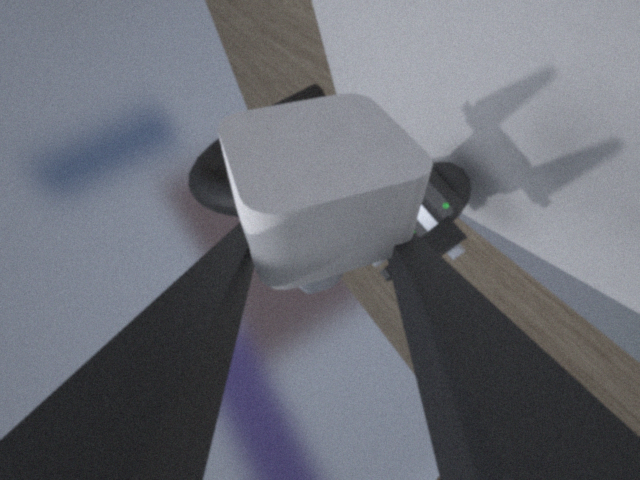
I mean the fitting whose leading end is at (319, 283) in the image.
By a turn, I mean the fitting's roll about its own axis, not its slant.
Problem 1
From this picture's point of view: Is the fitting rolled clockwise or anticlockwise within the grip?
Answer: Anticlockwise
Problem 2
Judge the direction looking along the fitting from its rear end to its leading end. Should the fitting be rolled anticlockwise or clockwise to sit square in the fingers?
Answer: Clockwise
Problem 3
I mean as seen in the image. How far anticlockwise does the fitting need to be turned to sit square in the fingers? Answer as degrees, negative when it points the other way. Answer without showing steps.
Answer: -21
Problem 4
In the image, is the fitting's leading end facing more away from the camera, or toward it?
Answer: Away
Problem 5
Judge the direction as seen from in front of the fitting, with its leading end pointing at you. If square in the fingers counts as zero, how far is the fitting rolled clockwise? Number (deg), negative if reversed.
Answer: +21
